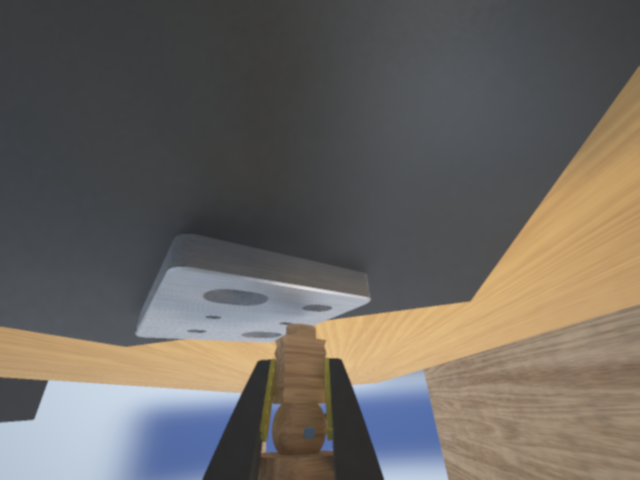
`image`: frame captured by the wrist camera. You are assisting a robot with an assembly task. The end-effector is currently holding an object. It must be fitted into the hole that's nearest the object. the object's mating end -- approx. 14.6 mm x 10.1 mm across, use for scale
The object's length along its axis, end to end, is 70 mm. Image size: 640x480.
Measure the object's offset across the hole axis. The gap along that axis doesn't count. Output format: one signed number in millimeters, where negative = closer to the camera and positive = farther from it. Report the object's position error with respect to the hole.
5.7
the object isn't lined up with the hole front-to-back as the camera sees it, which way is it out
back, away from the camera
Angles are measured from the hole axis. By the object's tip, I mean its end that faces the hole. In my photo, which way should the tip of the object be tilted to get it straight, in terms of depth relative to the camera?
Toward the camera
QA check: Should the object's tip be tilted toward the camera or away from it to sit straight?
The tip should be tilted 4.0° toward the camera.
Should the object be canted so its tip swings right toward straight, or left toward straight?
Left
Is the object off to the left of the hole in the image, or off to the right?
It's off to the left.
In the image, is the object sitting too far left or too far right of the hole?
Left
